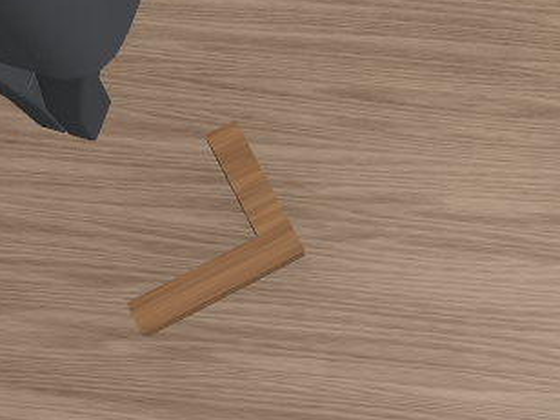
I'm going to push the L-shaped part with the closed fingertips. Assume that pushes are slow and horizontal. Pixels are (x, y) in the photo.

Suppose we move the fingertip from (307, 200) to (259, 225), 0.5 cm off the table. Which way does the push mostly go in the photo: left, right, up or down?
left

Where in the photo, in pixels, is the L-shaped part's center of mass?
(230, 238)

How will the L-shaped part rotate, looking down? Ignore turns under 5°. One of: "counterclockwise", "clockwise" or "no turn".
no turn
